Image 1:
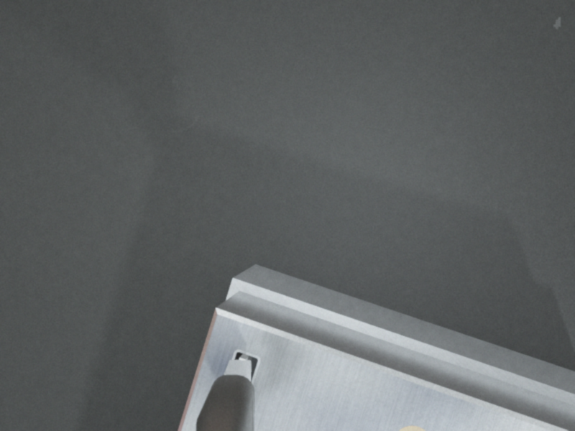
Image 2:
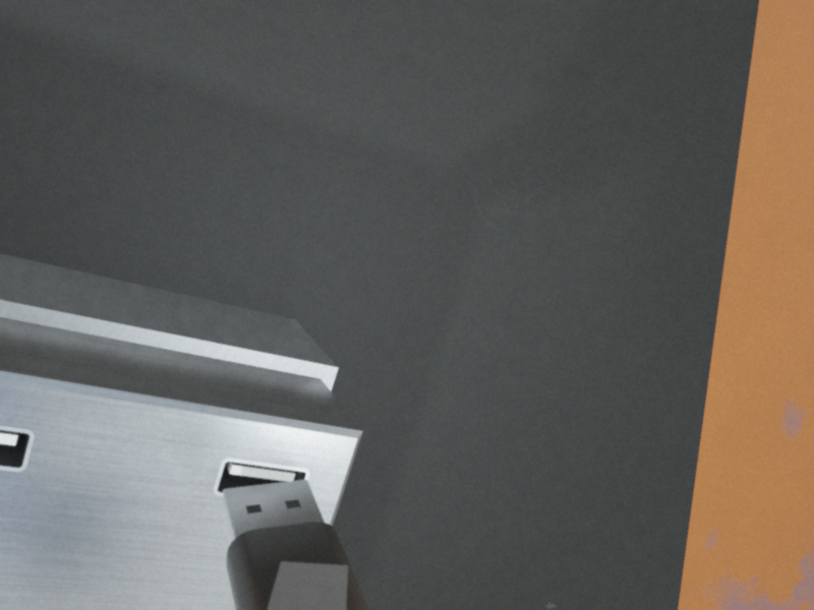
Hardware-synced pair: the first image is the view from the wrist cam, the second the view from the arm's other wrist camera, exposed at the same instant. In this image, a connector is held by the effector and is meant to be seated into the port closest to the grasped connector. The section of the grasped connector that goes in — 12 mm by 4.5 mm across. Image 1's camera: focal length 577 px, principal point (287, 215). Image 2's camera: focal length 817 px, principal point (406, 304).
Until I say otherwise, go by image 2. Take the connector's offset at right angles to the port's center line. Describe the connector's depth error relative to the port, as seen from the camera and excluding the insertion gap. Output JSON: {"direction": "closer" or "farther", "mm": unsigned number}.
{"direction": "farther", "mm": 1}
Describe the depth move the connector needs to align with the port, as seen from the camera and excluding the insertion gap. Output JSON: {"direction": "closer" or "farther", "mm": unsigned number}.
{"direction": "closer", "mm": 1}
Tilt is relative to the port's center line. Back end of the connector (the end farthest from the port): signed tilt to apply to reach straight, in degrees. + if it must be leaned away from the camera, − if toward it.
-4.9°
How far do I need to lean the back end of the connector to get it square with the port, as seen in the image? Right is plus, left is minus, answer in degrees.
3.9°
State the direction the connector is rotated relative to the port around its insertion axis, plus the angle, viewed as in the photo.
counterclockwise, 16.1°
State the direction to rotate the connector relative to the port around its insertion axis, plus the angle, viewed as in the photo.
clockwise, 16.1°
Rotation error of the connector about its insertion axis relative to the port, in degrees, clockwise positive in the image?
-16.1
